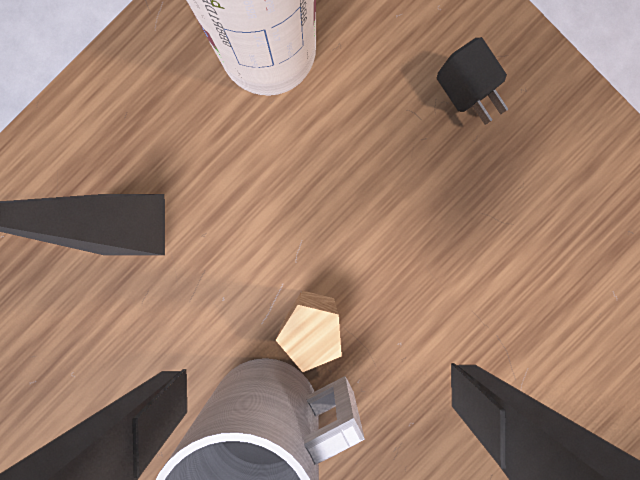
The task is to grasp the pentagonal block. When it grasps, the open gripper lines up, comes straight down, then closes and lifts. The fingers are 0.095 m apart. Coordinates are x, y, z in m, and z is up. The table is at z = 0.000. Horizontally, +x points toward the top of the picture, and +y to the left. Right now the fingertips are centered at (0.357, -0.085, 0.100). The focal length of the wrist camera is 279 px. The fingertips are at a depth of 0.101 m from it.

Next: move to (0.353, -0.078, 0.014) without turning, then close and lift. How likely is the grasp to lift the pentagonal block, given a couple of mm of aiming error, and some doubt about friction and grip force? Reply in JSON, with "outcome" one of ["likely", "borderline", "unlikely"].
{"outcome": "likely"}

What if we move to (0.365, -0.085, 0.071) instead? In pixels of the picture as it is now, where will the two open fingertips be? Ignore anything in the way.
(216, 339) and (420, 335)

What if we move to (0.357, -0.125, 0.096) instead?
(301, 383) and (551, 377)

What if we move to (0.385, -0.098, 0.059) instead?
(251, 291) and (439, 287)

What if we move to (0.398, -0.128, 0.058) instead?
(310, 265) and (496, 262)
